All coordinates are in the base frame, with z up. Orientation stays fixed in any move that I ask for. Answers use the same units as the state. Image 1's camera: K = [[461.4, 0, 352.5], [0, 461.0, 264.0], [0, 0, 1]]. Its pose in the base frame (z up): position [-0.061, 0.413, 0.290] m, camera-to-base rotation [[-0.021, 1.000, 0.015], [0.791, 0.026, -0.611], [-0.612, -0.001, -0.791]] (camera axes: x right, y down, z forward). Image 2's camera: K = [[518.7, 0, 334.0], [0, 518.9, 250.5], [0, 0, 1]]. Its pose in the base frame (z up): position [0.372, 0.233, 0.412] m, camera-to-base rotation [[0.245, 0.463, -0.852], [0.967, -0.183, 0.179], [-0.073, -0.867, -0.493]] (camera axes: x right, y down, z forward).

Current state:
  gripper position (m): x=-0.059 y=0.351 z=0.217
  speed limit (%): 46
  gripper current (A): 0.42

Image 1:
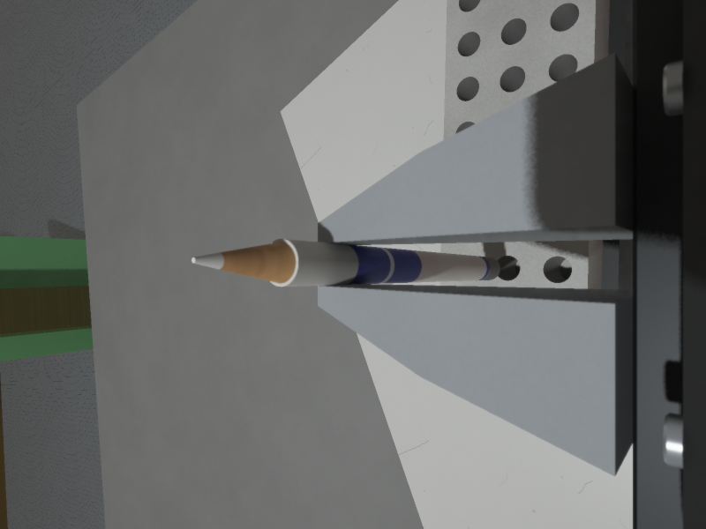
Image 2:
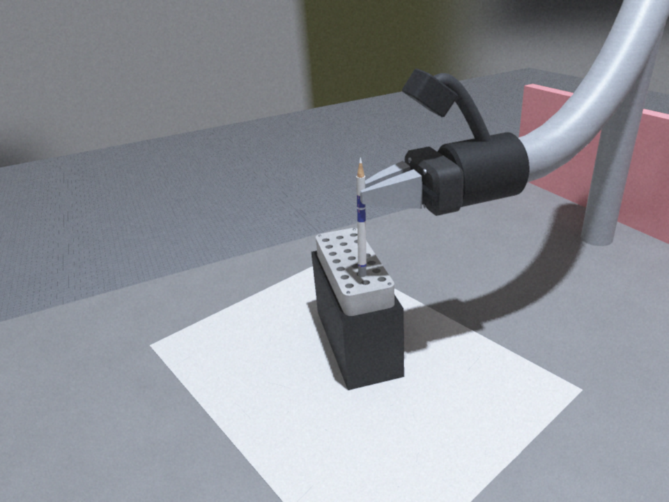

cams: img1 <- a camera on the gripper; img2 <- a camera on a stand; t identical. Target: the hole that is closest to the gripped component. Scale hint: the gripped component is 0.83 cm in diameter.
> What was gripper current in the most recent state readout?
0.42 A
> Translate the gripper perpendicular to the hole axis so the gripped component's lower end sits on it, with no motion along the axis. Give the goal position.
x=-0.059 y=0.354 z=0.217
